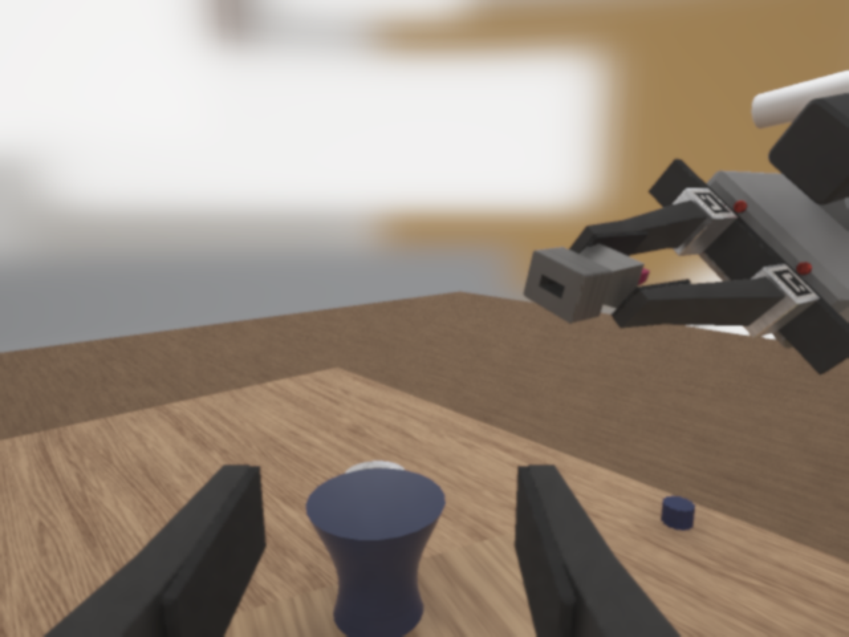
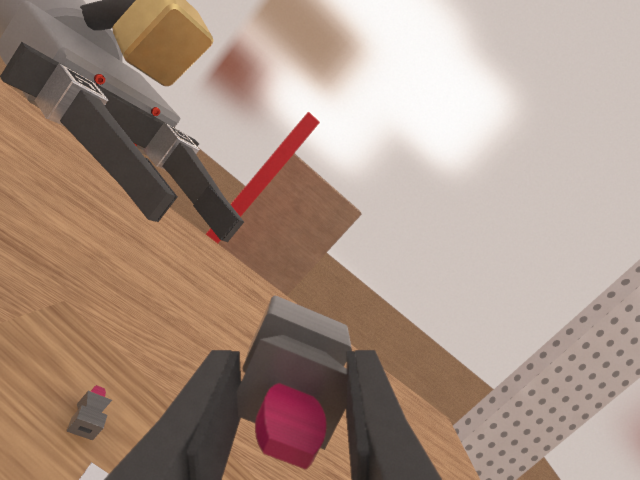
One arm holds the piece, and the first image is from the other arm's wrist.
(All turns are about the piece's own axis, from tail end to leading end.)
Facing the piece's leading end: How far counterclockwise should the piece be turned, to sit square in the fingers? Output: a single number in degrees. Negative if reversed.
-24
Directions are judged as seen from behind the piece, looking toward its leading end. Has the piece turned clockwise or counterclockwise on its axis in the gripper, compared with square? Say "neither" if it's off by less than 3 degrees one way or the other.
clockwise
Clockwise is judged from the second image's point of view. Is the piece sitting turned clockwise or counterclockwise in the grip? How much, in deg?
24 degrees clockwise
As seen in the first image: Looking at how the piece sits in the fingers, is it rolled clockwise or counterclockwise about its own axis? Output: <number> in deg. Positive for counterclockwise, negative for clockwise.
24
